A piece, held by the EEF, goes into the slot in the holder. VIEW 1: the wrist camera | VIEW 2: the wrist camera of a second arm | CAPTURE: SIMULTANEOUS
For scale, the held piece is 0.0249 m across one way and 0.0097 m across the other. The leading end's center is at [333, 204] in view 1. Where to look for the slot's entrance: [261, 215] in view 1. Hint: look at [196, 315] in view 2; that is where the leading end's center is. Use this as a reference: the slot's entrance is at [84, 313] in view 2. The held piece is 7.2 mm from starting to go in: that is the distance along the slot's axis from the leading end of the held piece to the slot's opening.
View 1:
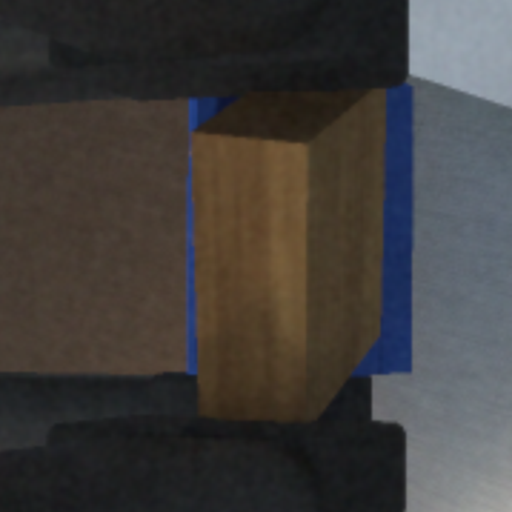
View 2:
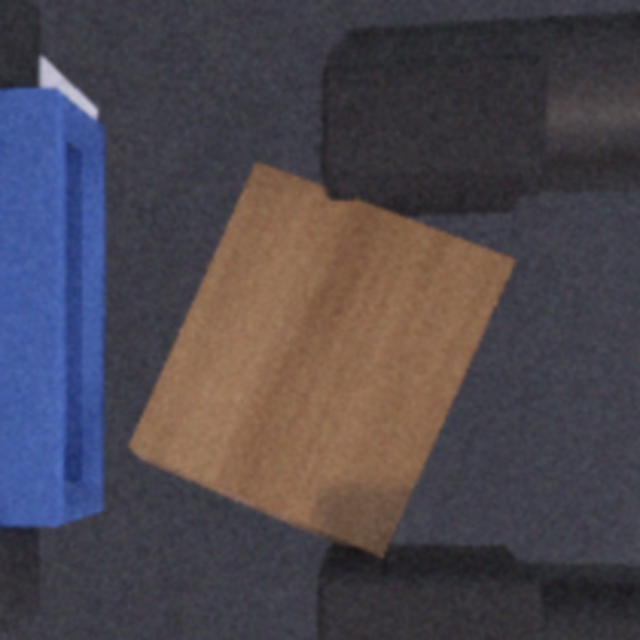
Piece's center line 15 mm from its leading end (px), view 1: [277, 260]
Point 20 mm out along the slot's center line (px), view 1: [170, 198]
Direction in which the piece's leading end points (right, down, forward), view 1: [0.34, -0.39, 0.86]
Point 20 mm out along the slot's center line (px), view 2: [349, 309]
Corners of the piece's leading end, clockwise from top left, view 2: [256, 161], [259, 192], [140, 458], [128, 446]
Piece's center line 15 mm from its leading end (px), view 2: [368, 385]
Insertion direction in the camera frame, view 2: [-0.96, -0.01, 0.29]
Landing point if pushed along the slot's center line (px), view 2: [110, 316]
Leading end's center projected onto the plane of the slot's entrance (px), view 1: [360, 210]
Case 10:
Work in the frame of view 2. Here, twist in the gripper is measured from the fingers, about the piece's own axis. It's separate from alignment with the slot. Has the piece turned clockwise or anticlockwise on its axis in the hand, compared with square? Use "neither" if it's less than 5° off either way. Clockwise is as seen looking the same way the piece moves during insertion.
Clockwise
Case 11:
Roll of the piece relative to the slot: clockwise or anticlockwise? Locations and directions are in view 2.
Clockwise
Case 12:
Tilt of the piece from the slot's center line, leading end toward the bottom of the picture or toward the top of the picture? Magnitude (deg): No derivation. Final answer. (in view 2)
23° up
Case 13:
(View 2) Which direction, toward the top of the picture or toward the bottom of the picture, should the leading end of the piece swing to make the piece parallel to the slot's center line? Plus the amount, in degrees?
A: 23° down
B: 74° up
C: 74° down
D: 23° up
A
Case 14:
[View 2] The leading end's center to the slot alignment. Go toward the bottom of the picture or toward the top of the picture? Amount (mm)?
0.3 mm up
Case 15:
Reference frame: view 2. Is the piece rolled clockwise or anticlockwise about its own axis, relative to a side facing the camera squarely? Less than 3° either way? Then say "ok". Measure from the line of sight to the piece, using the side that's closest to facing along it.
Clockwise
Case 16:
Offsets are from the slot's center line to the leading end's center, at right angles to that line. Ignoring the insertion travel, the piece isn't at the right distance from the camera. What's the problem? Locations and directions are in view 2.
It's too far from the camera.
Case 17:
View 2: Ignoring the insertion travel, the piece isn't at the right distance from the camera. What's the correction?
Bring it closer to the camera.
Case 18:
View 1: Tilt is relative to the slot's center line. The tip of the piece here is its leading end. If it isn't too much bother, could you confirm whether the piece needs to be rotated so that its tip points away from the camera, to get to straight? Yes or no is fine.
No
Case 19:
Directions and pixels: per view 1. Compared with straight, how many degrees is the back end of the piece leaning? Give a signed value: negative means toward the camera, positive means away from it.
-6°
